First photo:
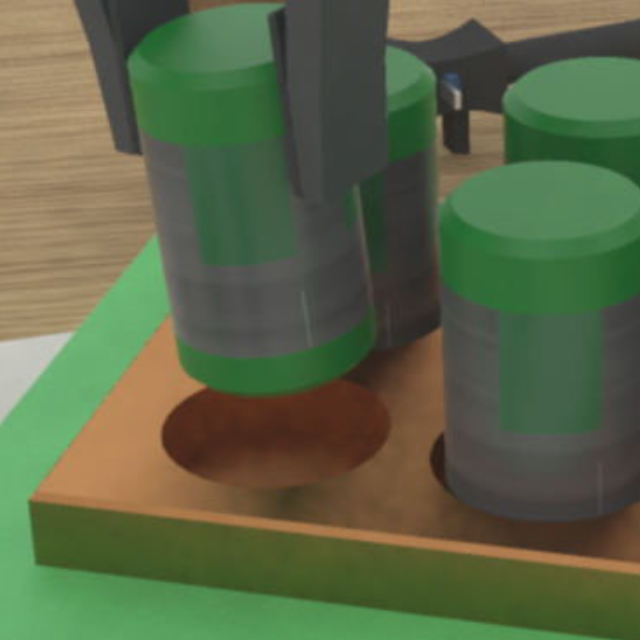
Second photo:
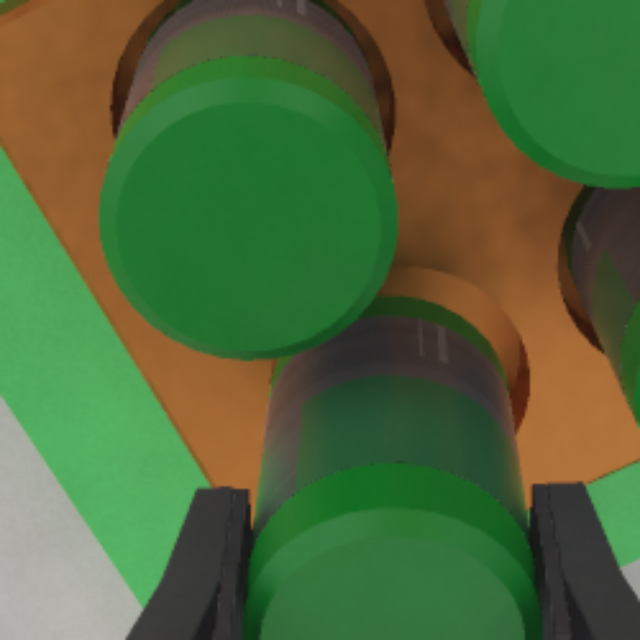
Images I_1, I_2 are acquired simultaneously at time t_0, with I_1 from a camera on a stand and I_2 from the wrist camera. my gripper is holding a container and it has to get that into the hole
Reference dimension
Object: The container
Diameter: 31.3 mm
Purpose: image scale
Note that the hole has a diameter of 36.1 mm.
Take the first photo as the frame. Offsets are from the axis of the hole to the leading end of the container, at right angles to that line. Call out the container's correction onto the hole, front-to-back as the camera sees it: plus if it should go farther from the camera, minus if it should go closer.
-4.5 mm
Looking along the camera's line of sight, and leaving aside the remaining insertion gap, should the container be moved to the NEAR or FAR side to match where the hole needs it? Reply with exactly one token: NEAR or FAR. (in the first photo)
NEAR
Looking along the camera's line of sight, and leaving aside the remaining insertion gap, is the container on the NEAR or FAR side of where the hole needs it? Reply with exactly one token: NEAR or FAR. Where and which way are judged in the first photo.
FAR
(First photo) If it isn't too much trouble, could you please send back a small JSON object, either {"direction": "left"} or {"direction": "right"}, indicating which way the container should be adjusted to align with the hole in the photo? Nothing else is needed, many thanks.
{"direction": "left"}
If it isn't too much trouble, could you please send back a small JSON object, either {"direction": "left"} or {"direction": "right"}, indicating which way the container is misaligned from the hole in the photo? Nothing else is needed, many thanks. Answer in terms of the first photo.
{"direction": "right"}
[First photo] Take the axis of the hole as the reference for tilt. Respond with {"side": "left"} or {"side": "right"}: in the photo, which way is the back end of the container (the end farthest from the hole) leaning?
{"side": "left"}
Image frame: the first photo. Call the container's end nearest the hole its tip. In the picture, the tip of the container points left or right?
right
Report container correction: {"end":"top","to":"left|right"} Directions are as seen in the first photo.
{"end":"top","to":"right"}
